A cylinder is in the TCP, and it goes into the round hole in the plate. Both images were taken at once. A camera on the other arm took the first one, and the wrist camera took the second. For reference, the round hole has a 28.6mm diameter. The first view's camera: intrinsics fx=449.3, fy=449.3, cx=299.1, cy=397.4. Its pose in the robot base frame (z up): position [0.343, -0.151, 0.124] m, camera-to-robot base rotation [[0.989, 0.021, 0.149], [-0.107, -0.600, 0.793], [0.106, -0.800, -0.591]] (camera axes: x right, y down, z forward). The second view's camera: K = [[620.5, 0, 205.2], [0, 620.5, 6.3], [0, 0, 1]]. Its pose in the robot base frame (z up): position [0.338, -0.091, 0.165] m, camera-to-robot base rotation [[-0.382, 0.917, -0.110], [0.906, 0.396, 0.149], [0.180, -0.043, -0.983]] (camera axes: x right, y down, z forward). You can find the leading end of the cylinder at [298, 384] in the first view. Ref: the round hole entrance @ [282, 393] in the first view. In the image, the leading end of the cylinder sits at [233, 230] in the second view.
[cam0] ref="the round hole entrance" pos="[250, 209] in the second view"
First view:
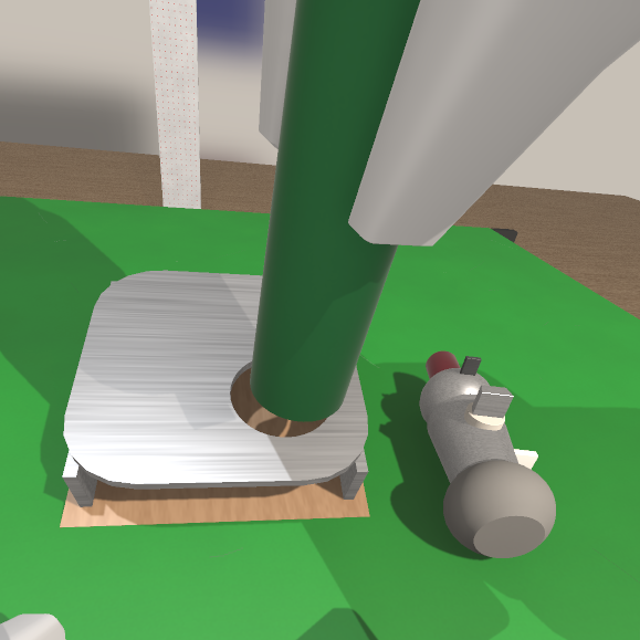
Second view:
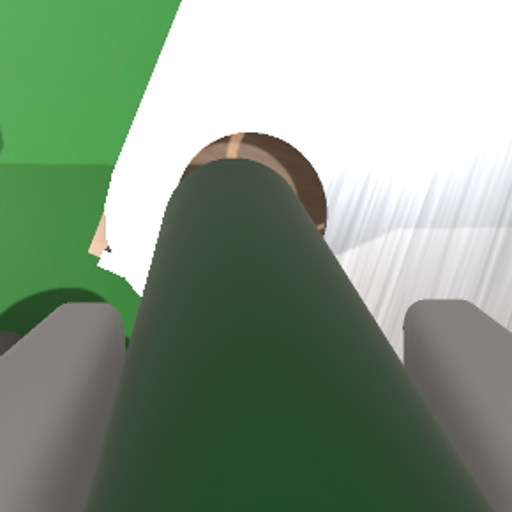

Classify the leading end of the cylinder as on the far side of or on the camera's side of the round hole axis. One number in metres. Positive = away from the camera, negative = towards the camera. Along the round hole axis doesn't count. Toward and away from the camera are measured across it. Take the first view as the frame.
-0.0009
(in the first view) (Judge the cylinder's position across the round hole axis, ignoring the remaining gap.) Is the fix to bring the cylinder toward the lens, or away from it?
Away from the lens, 0.9 mm.
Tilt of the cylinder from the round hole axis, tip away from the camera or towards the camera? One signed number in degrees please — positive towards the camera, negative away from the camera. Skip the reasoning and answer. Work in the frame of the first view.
5.7
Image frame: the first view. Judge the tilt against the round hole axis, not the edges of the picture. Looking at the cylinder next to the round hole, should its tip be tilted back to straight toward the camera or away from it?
Its tip should be tilted back away from the camera.
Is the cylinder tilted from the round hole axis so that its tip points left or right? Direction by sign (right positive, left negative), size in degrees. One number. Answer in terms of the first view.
-1.0
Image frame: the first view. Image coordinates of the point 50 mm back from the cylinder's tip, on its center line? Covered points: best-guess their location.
[342, 196]
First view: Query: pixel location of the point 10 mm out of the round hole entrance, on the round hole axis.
[286, 369]
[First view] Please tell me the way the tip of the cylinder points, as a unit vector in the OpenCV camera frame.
[-0.17, 0.68, 0.72]
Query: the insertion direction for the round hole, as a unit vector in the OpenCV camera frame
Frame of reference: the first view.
[-0.14, 0.61, 0.78]
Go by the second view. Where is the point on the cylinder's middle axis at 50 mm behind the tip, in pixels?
[256, 379]
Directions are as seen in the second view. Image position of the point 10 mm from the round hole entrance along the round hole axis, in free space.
[250, 220]
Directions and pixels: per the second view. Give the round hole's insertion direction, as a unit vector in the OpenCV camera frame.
[0.07, 0.14, 0.99]
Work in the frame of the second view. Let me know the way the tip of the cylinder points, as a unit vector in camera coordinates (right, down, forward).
[0.00, 0.07, 1.00]
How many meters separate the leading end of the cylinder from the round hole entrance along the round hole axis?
0.0061 m
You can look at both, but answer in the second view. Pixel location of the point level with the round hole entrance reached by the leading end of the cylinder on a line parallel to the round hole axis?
[234, 224]
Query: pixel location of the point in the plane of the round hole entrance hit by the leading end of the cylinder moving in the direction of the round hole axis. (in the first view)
[295, 398]
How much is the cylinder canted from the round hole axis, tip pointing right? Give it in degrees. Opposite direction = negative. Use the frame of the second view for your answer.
-4.1
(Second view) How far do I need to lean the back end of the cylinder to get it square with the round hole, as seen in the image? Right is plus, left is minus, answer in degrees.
-4.1°
